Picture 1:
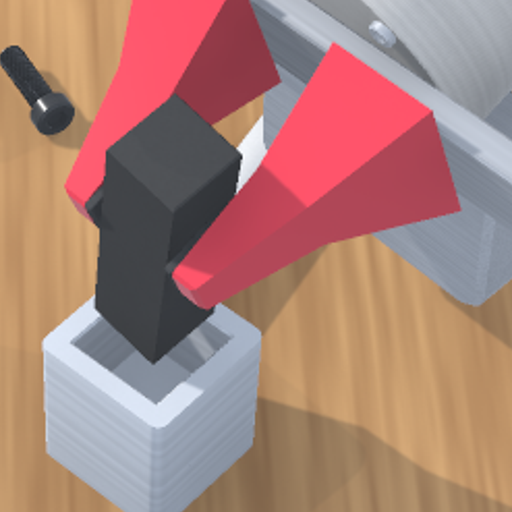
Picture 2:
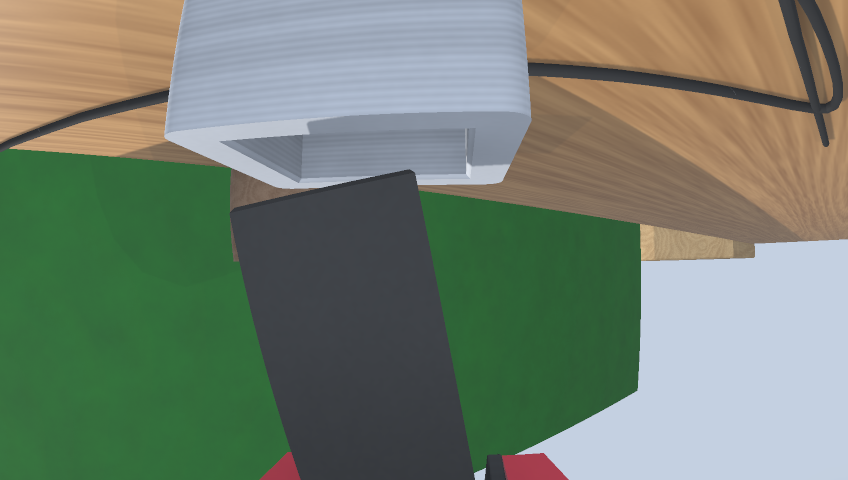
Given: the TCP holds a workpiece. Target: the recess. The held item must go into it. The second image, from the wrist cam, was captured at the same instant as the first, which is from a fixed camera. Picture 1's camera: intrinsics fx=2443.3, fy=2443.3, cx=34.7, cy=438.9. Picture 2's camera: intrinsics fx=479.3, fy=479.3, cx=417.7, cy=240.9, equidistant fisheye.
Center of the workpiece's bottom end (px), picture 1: (153, 311)
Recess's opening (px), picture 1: (152, 339)
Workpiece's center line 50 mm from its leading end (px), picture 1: (170, 181)
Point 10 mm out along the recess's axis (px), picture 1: (152, 305)
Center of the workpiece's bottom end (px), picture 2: (334, 190)
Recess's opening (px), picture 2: (364, 161)
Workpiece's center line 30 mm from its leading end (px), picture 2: (398, 467)
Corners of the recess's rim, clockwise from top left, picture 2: (226, 142), (469, 130), (466, 178), (301, 182)
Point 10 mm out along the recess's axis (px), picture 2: (364, 258)
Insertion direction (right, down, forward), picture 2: [0.00, -1.00, 0.05]
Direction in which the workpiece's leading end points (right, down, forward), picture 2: [-0.20, -0.98, -0.07]
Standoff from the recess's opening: 4 mm
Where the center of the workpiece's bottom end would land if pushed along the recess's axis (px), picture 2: (335, 155)
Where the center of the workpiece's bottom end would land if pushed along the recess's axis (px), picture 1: (153, 323)
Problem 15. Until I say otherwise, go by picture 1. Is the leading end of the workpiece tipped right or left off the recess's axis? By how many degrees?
Left, 3°
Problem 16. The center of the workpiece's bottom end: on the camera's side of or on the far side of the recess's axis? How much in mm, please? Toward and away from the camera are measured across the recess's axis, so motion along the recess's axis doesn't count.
Far side, 4 mm
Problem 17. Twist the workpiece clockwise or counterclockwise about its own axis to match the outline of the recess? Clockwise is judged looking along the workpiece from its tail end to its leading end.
Counterclockwise
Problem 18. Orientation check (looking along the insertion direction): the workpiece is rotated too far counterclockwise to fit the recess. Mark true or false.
False
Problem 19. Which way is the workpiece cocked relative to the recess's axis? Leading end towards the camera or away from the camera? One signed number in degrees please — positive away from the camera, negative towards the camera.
+13
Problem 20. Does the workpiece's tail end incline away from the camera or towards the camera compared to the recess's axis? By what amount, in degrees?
Towards, 13°
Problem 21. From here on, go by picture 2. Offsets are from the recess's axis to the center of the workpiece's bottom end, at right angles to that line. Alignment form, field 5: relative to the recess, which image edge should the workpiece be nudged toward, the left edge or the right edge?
Right edge
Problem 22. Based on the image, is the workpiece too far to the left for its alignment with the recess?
Yes
